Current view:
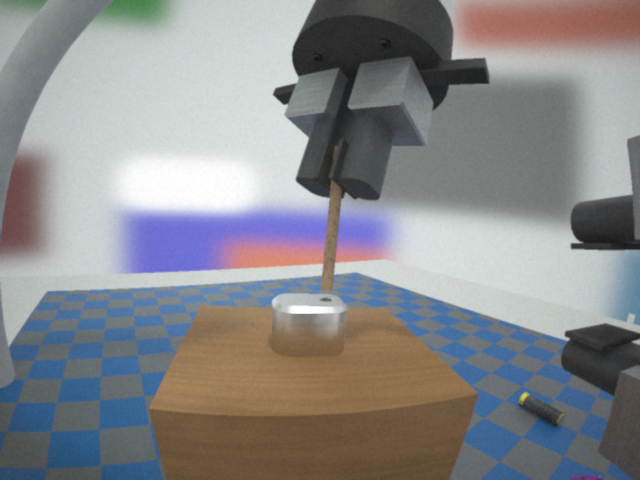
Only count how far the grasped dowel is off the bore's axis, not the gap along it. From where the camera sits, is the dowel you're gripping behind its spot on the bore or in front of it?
In front

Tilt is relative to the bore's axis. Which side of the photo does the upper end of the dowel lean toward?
The right.

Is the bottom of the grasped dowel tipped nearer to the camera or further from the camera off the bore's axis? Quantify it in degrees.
6° nearer

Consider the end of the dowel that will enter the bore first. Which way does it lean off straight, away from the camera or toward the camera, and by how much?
Toward the camera, 6°
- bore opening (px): (326, 299)
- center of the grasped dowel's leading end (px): (326, 289)
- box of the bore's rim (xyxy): [319, 297, 332, 301]
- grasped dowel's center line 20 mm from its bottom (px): (331, 239)
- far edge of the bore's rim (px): (326, 297)
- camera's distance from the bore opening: 13.5 cm
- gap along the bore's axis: 5 mm
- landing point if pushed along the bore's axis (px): (325, 301)
